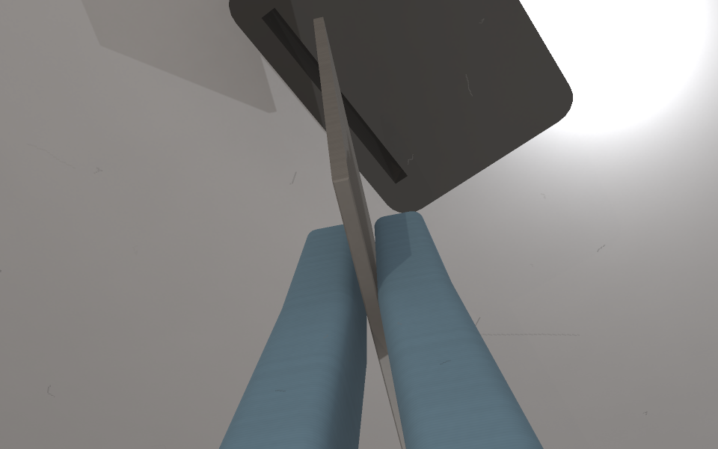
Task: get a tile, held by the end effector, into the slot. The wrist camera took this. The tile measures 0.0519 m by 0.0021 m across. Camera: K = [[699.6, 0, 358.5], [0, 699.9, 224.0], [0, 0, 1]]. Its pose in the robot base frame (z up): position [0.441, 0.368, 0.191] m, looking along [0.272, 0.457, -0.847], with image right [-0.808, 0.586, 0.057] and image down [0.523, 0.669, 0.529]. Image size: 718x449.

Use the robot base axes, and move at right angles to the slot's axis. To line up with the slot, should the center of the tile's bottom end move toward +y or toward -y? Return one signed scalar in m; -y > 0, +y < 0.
0.0011
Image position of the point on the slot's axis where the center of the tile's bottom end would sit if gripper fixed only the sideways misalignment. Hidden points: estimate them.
[341, 127]
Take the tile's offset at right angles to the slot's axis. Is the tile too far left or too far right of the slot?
right
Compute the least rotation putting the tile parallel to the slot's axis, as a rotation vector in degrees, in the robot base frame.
[1, 1, 0]
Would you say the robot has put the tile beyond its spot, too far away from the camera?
Yes
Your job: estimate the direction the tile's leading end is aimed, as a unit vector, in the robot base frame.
[0.02, -0.02, -1.00]
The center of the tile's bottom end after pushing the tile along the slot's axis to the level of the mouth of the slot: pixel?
[342, 105]
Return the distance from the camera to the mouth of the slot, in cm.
17.2 cm
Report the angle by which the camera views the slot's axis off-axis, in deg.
22.1
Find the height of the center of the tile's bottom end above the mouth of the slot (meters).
0.0144
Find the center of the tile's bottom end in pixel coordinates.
[344, 130]
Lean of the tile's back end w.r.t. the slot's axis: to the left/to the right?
right
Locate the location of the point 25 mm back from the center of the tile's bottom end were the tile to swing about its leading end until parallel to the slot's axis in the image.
[350, 184]
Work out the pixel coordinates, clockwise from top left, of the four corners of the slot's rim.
[261, 18], [274, 7], [407, 175], [395, 183]
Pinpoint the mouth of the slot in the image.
[339, 102]
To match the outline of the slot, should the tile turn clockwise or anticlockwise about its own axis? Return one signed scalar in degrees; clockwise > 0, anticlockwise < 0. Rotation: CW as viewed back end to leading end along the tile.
-24.3
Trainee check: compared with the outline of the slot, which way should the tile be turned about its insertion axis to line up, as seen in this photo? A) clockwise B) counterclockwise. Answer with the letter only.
B
